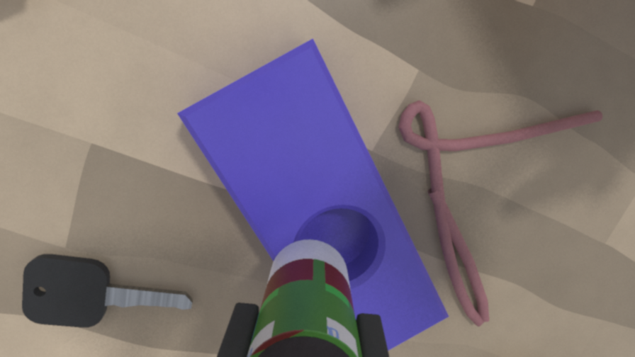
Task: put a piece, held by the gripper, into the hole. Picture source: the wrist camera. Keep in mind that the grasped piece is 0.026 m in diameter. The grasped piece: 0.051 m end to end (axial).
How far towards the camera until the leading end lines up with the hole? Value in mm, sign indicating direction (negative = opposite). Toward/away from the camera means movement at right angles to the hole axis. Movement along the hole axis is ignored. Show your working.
Leading end at [309, 275], hole at [339, 249]
Gap along the axis ≈ 2.1 mm
Pushed straight in, it lands at [308, 272]
Its miss has a component of 9.9 px farther from the camera
Scale that way ≈ 2.57 px/mm
Offset = 9.9 / 2.57 = 3.9 mm
Final answer: +3.9
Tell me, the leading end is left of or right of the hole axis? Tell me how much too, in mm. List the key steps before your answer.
Leading end at [309, 275], hole at [339, 249]
Gap along the axis ≈ 2.1 mm
Pushed straight in, it lands at [308, 272]
Its miss has a component of 37.2 px left
Scale that way ≈ 2.91 px/mm
Offset = 37.2 / 2.91 = 12.8 mm
Final answer: 12.8 mm left
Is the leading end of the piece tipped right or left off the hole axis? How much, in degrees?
7° right
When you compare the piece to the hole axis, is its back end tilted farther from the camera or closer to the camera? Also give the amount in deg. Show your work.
Leading end at [309, 275]
30 mm back along its center line: [306, 328]
If it were straight, that would be at [324, 334]
The difference has a component of 10.9 px closer to the camera
At about 3.19 px/mm, that's 10.9 / 3.19 = 3.4 mm
Its back end leans asin(3.4 / 30) = 7° that way, so its leading end points farther from the camera
Final answer: 7° closer
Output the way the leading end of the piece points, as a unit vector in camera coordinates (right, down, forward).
[0.00, -0.20, 0.98]
